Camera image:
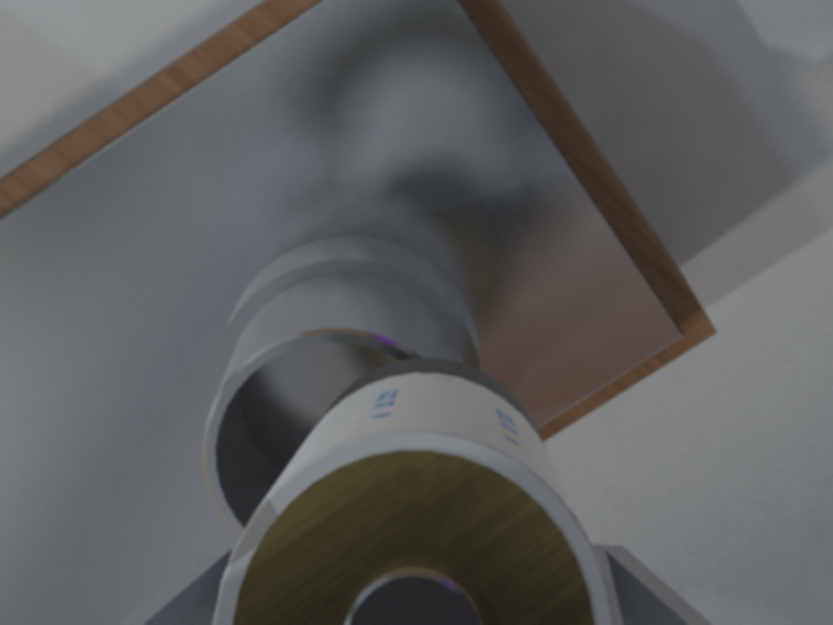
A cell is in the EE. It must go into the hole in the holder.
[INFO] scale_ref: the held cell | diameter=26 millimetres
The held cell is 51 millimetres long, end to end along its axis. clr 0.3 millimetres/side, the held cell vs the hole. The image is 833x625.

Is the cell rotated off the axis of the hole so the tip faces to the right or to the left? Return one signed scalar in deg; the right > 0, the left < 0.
+2

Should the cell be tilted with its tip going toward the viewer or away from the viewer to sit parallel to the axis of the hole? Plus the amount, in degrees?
Toward, 18 degrees
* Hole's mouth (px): (336, 457)
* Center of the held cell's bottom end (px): (426, 484)
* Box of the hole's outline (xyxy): [215, 342, 456, 568]
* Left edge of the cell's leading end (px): (303, 473)
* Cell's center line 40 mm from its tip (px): (417, 595)
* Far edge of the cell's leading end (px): (413, 616)
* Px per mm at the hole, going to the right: 9.1
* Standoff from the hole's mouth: 5.5 mm
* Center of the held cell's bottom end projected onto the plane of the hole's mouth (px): (426, 458)
